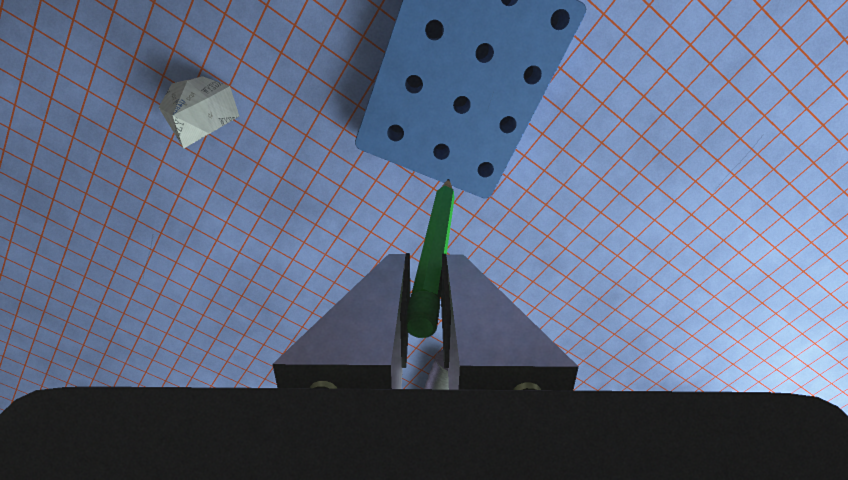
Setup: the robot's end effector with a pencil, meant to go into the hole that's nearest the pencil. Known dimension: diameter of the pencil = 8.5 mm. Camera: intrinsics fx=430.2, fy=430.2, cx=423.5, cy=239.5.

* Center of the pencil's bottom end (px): [448, 179]
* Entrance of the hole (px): [441, 151]
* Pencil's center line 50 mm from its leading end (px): [440, 223]
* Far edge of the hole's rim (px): [442, 159]
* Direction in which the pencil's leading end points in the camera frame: [0.11, -0.46, 0.88]
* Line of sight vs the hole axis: 16 degrees
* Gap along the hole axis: 4.20 cm
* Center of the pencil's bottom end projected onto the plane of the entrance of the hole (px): [445, 154]
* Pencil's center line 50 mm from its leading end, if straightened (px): [454, 224]
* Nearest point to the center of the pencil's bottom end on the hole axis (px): [444, 176]

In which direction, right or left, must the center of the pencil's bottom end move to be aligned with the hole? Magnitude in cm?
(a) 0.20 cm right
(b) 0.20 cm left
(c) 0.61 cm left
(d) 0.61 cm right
b

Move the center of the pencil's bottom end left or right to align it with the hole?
Left

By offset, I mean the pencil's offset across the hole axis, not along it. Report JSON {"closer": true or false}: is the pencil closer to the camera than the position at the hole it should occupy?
{"closer": false}

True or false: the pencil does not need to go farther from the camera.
True

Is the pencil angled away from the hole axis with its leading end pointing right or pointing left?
Right

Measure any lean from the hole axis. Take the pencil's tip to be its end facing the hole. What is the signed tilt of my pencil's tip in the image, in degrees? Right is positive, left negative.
6°

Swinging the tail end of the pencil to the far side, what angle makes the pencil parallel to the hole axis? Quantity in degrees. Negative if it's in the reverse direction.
1
